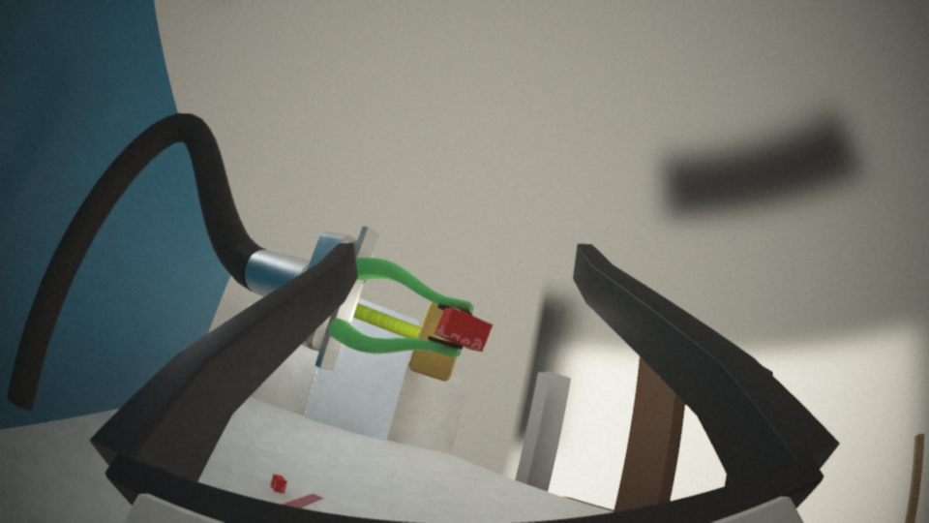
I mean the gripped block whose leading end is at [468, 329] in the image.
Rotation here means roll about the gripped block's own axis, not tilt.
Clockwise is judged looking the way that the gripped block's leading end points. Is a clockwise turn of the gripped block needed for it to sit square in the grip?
yes
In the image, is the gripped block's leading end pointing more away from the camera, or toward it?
toward
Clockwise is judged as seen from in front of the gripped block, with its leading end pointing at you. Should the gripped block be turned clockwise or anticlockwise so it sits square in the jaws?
anticlockwise
